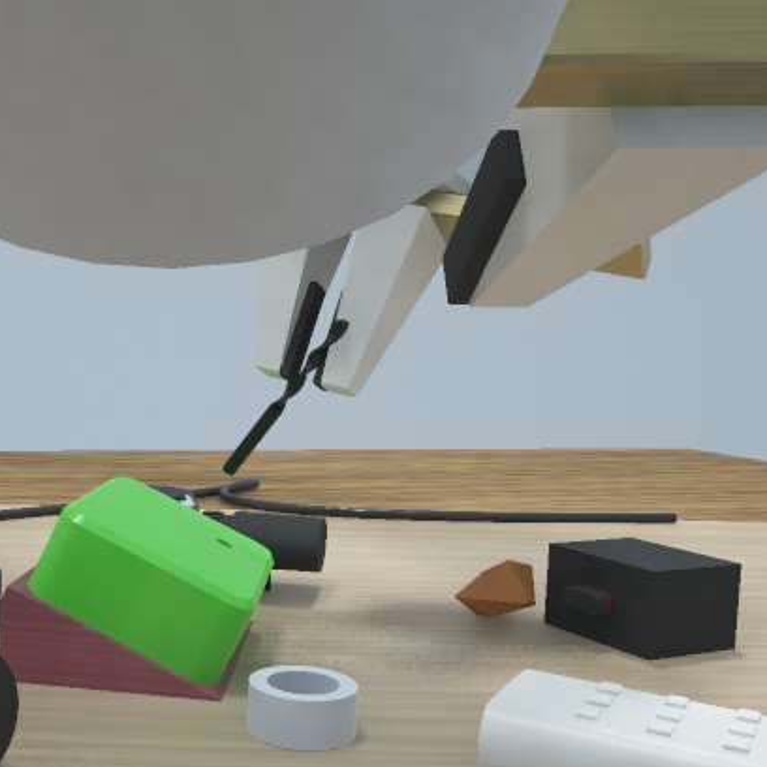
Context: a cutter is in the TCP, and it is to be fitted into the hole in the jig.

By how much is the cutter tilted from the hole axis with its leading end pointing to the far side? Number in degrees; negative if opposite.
24

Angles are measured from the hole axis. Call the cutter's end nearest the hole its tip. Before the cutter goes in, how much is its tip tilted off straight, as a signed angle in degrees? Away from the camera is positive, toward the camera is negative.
+24°

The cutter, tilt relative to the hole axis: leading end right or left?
Left

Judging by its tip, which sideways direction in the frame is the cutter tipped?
Left
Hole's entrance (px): (224, 543)
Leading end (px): (227, 470)
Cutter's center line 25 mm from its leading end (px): (279, 404)
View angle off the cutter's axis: 57 deg
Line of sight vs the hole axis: 77 deg
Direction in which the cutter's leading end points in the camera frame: [-0.48, 0.69, 0.55]
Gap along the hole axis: 17.5 mm
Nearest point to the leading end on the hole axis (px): (253, 484)
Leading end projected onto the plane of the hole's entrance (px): (199, 529)
